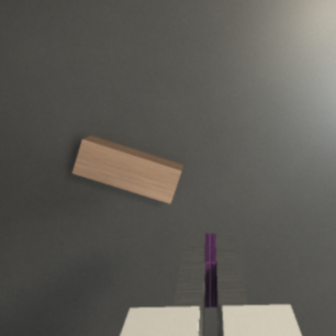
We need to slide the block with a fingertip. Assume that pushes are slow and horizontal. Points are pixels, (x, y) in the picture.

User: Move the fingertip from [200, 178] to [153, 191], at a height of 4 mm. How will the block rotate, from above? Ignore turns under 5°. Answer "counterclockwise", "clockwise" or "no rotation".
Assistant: clockwise
